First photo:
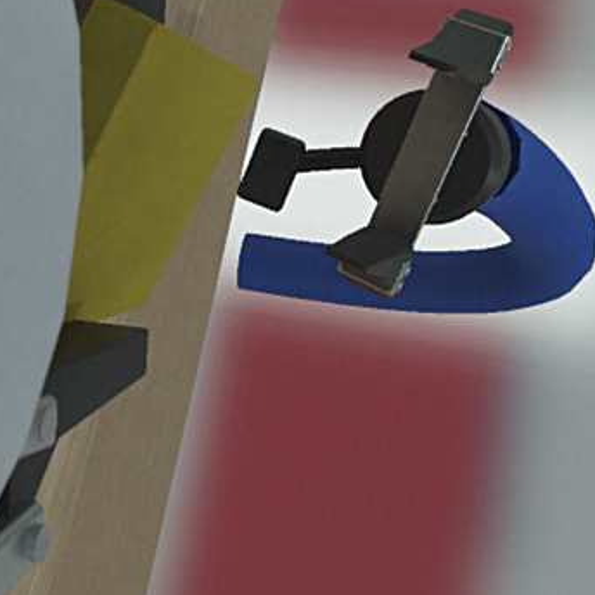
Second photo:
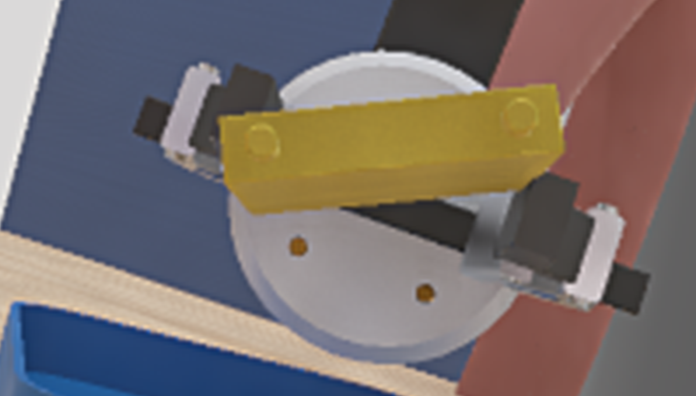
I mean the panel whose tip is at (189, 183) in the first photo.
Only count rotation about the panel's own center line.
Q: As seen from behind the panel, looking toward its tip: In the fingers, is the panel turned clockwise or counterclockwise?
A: Clockwise
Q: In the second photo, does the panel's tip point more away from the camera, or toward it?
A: Toward
